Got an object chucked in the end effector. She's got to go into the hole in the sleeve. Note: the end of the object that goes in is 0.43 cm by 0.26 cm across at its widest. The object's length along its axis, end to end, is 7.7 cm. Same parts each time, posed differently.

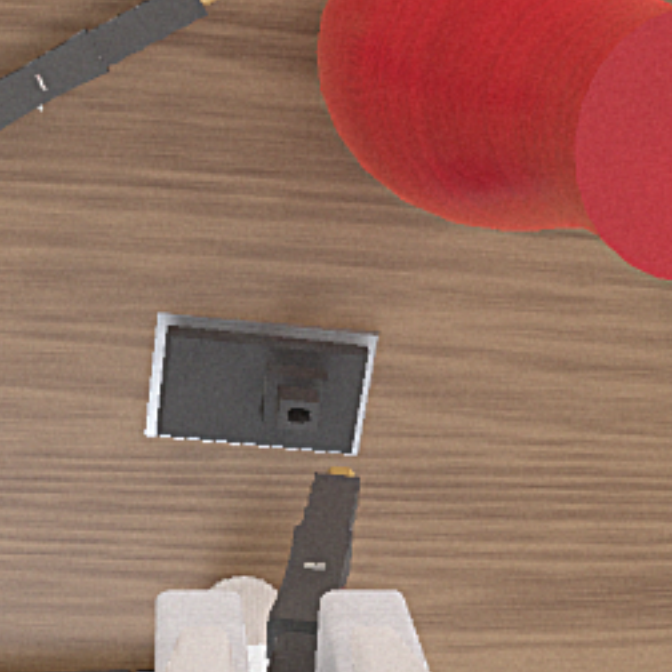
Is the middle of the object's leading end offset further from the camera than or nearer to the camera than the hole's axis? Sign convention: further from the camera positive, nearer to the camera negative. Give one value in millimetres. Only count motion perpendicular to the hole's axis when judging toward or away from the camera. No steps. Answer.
2

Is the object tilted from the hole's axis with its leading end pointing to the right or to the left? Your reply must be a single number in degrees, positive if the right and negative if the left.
12

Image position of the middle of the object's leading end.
(340, 473)

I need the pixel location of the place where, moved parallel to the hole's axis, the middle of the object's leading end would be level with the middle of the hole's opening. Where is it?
(323, 417)

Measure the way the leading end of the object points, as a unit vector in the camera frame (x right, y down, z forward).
[0.16, -0.36, 0.92]

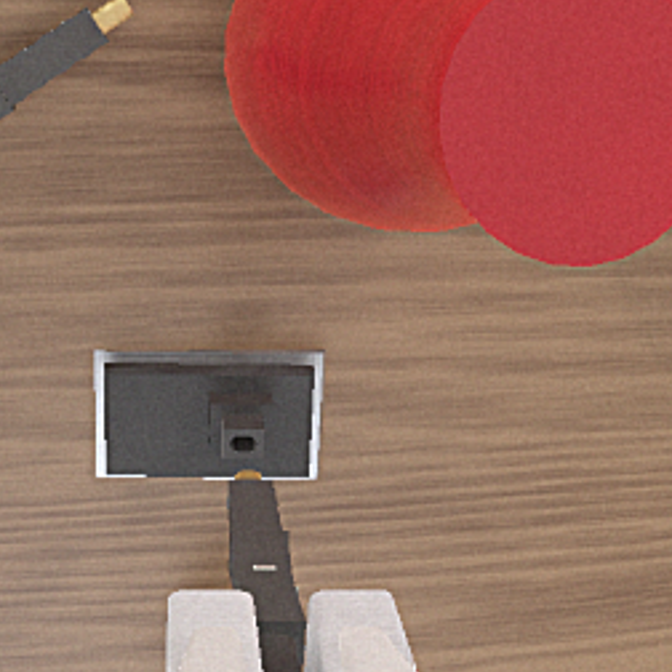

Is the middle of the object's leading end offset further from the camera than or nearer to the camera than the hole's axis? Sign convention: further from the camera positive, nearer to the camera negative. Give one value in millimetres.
0

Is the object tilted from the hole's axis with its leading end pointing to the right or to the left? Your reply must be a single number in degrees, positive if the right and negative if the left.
0

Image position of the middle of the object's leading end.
(248, 478)

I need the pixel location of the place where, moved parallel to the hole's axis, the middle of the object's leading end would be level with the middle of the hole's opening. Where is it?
(243, 444)

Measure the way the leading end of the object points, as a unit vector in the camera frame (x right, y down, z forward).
[-0.06, -0.35, 0.93]
